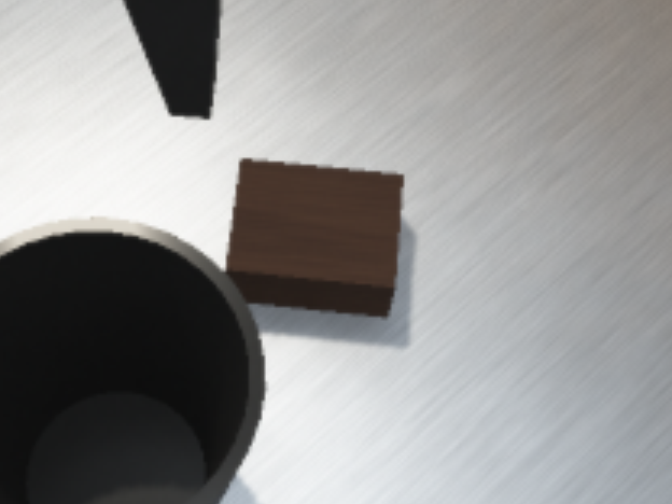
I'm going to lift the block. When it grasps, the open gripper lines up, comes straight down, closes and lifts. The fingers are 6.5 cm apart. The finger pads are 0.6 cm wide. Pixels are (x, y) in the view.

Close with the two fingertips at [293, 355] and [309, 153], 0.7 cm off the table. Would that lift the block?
Yes.
